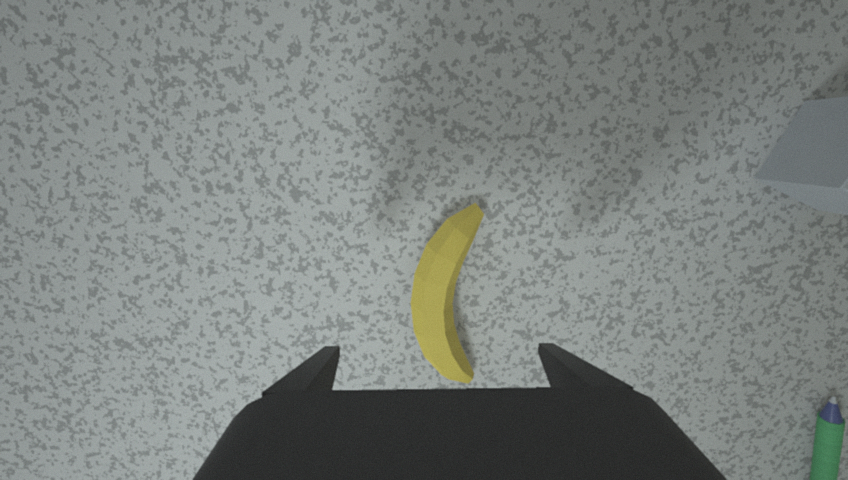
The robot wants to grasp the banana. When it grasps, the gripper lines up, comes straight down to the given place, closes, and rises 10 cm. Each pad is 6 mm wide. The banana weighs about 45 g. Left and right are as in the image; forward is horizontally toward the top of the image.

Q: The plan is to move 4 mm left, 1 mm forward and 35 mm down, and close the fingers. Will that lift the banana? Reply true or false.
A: false

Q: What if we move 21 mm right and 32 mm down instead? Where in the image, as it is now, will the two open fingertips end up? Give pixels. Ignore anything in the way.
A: [386, 319] and [555, 317]

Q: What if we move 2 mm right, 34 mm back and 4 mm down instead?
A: [349, 402] and [535, 399]

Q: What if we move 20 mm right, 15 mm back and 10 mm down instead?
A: [381, 364] and [566, 361]

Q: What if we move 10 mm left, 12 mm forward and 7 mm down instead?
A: [322, 321] and [517, 318]
